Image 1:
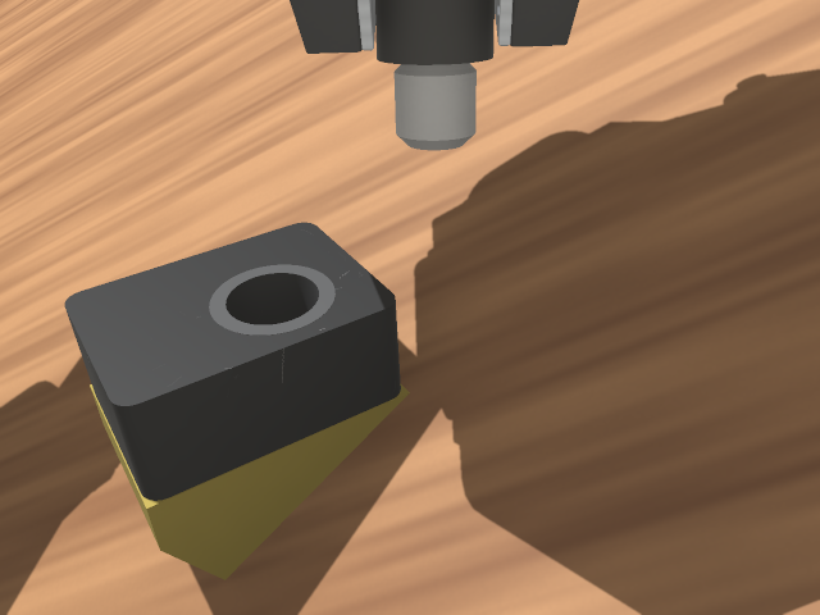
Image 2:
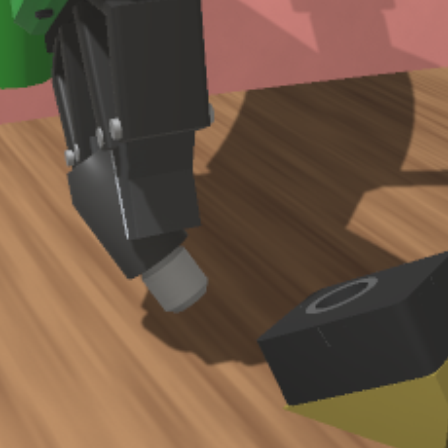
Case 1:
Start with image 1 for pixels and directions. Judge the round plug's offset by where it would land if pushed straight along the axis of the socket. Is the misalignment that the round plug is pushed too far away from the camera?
Yes
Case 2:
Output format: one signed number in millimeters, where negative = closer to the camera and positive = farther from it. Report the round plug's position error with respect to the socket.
24.7
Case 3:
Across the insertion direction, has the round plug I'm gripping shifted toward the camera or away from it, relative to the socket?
It has shifted away from the camera.
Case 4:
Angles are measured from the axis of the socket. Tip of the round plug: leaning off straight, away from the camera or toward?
Toward
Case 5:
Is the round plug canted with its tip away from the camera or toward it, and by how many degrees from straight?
Tip toward the camera, 11°
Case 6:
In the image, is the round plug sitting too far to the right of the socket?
Yes
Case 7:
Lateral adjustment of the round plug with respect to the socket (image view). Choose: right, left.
Left
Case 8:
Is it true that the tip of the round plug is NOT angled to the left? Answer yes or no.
no
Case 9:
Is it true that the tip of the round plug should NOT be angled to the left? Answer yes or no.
yes
